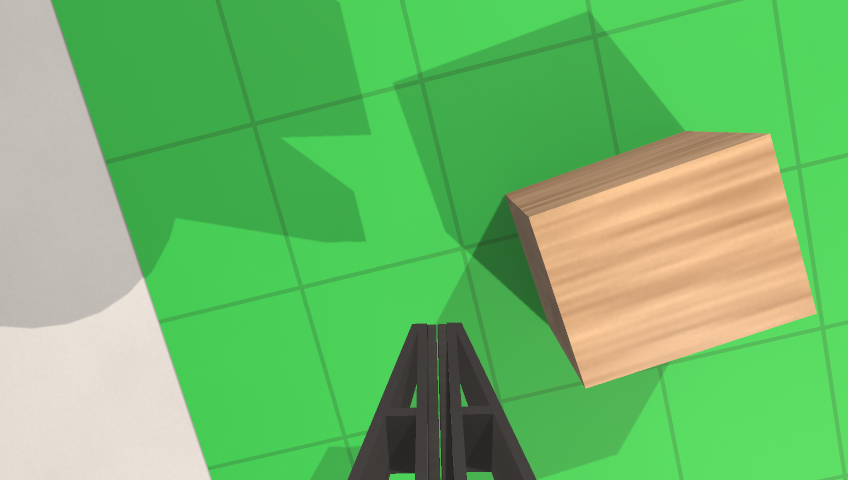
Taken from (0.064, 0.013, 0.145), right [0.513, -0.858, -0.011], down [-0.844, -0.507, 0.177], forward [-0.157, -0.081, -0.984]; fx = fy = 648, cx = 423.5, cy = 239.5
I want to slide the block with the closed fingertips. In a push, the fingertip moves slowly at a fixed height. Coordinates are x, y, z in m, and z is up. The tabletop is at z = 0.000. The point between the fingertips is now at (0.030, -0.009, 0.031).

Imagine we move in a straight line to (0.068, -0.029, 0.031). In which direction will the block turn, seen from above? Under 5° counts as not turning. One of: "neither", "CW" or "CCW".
CW
